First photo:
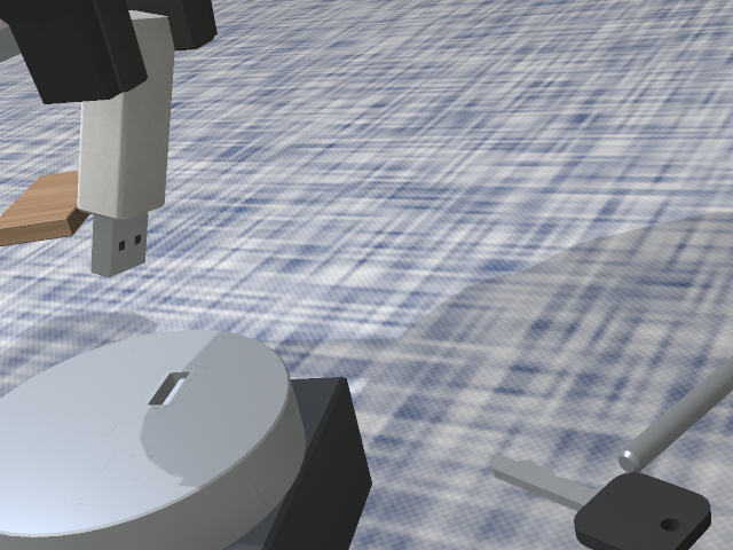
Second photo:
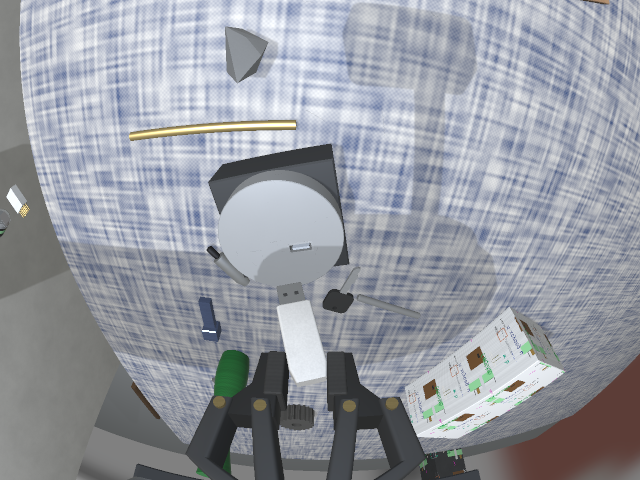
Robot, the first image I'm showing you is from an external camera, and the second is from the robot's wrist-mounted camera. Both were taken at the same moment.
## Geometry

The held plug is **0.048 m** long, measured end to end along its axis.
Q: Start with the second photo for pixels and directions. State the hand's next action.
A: Tilt the held plug's rear end 16° left and 12° to the near side, pivoting on its leading end. Twist it 9° counterclockwise, as seen from its rear end. Shift the held plug 4.1 mm right and 1.6 mm to the near side. Then guide it straight in.
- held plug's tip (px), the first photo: (118, 267)
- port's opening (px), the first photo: (169, 388)
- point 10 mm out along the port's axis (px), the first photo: (155, 347)
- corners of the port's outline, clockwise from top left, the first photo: (170, 372), (190, 371), (168, 404), (147, 405)
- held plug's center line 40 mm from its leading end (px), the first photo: (129, 60)
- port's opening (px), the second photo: (300, 247)
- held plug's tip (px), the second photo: (288, 286)
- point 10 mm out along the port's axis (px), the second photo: (299, 258)
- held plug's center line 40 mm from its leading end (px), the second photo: (307, 363)
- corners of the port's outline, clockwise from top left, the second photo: (289, 245), (310, 242), (312, 249), (290, 252)
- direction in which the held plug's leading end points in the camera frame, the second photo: [-0.24, -0.72, 0.64]
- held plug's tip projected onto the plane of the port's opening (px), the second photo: (293, 249)
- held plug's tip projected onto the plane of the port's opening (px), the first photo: (162, 400)
